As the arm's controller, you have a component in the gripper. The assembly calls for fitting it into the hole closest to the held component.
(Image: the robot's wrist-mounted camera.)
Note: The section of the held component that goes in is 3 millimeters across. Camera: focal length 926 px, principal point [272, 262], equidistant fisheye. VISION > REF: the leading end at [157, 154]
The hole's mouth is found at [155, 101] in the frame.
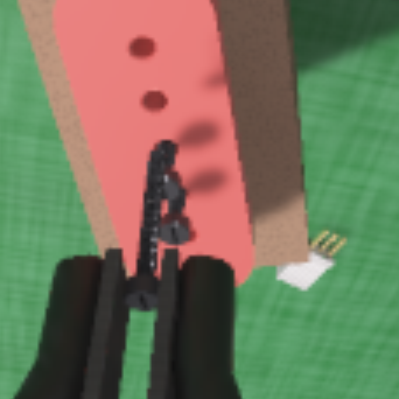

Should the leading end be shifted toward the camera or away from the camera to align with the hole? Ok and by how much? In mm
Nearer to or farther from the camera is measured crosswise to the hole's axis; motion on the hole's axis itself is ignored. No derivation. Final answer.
toward, 1 mm
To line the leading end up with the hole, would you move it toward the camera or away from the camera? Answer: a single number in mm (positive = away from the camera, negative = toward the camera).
-1
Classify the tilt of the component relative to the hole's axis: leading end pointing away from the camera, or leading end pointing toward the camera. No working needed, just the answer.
toward
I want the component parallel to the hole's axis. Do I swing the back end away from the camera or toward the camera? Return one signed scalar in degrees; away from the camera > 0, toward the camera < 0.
-9
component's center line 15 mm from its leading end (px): [149, 235]
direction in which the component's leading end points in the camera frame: [0.01, -0.84, 0.54]
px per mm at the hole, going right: 6.2
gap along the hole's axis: 12 mm
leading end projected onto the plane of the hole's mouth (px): [162, 107]
